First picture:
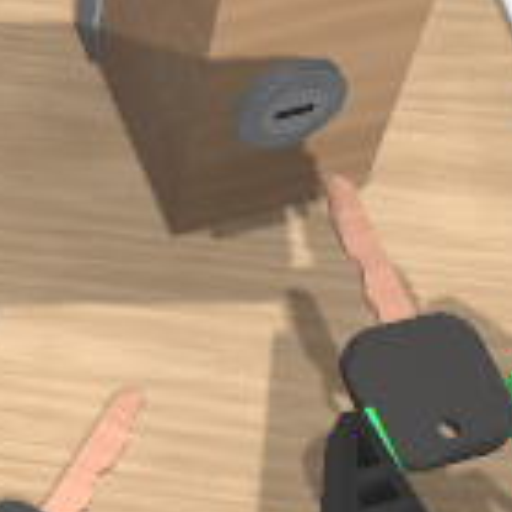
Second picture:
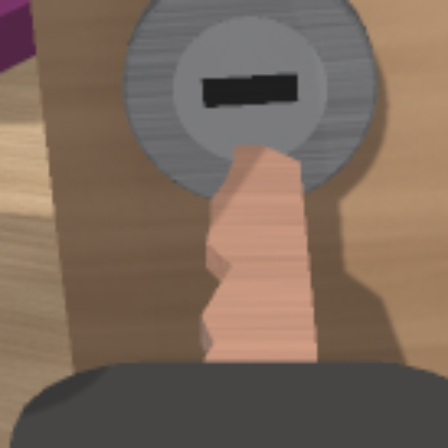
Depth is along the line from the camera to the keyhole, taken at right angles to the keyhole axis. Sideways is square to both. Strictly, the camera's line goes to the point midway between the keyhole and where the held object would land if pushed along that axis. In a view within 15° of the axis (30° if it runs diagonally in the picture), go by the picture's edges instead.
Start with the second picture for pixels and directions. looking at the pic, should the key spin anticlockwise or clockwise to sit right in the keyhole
anticlockwise

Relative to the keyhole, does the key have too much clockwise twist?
Yes.

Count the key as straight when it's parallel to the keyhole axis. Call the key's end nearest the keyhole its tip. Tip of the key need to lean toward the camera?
No
